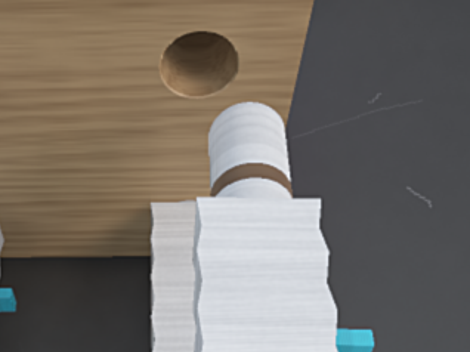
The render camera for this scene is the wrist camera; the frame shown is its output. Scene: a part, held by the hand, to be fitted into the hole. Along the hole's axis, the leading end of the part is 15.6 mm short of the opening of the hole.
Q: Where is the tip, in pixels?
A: (246, 133)
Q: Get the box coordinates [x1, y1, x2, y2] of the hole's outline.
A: [160, 32, 237, 97]
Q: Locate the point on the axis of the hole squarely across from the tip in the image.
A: (202, 135)
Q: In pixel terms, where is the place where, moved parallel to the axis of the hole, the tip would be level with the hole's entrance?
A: (240, 63)
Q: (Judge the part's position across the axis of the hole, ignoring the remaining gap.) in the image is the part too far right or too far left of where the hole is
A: too far right
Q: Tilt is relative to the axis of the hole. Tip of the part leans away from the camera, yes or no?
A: Yes
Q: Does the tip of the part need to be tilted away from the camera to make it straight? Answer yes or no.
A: no
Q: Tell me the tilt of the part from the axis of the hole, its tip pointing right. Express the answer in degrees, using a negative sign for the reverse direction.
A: 1.1
